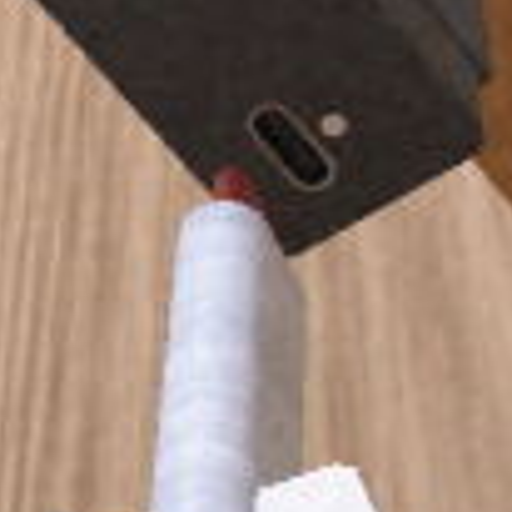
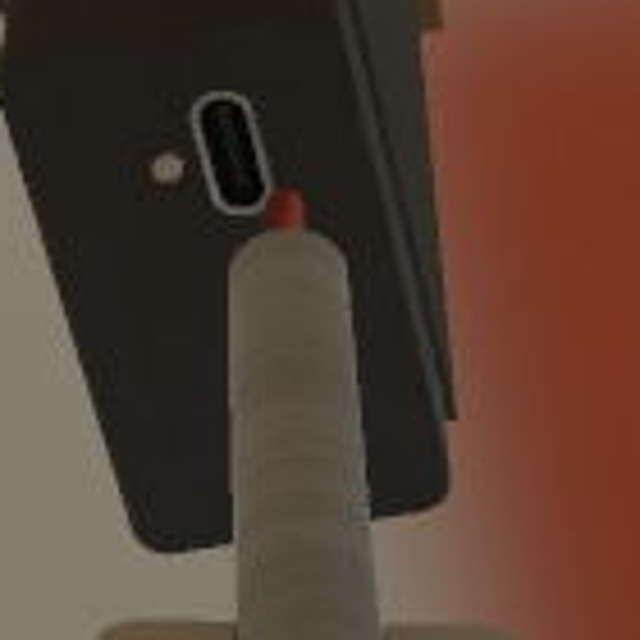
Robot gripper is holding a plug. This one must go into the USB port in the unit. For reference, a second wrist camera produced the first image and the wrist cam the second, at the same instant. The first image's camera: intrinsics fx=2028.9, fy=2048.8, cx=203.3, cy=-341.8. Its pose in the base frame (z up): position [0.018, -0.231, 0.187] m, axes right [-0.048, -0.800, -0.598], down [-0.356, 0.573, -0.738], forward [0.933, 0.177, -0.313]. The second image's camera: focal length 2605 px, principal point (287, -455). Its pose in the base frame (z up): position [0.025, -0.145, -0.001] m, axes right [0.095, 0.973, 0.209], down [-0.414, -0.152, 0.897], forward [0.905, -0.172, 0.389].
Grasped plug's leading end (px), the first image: (247, 203)
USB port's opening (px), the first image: (291, 147)
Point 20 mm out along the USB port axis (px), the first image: (291, 317)
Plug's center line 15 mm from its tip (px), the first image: (238, 341)
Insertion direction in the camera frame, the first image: [0.04, -0.41, 0.91]
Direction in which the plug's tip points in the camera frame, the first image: [0.06, -0.43, 0.90]
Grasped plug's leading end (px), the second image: (283, 242)
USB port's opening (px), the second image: (232, 153)
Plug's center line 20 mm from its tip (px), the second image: (296, 470)
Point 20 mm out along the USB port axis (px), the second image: (228, 363)
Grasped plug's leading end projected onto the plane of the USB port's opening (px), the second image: (282, 171)
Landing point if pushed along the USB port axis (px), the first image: (248, 146)

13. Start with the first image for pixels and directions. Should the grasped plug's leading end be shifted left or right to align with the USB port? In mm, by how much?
4 mm right

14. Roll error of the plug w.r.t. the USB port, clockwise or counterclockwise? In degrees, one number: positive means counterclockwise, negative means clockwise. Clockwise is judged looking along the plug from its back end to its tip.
-12

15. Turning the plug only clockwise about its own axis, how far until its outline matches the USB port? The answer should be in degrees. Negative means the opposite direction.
-12

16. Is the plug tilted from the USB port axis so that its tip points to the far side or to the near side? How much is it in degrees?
1° to the near side

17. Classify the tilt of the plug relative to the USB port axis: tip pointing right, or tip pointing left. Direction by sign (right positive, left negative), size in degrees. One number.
1

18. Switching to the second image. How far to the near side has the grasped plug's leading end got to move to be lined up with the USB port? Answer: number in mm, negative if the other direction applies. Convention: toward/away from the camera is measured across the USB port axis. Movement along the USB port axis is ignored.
1

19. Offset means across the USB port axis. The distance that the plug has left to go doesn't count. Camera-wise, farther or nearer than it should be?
Farther
